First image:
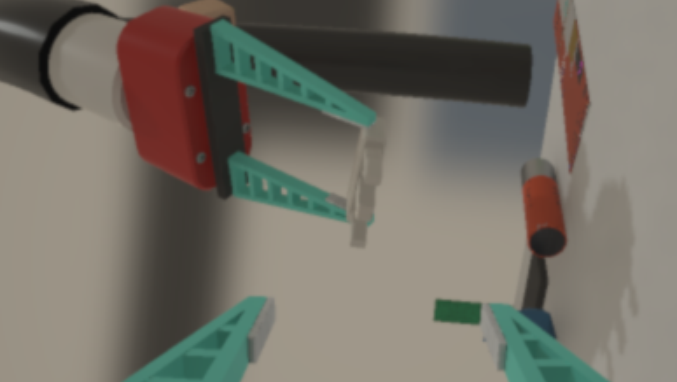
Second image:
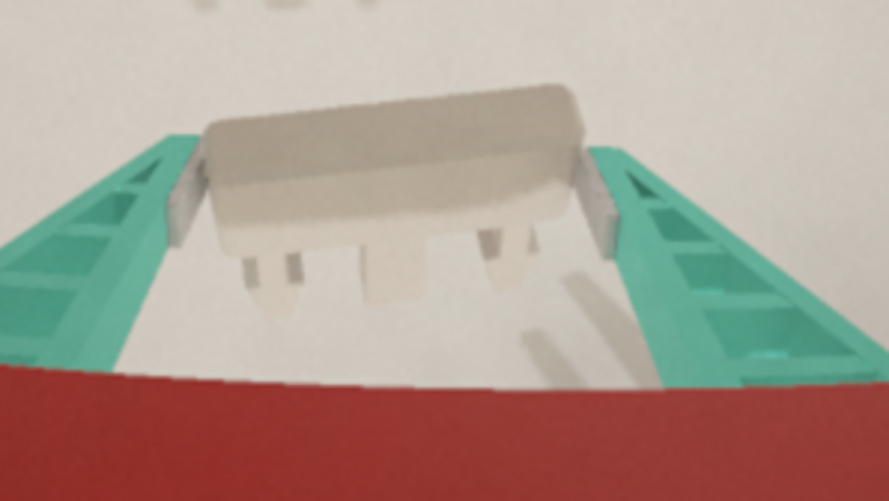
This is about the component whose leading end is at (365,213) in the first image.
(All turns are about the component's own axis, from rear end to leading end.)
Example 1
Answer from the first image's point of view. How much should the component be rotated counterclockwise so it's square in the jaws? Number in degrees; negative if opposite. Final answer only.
10
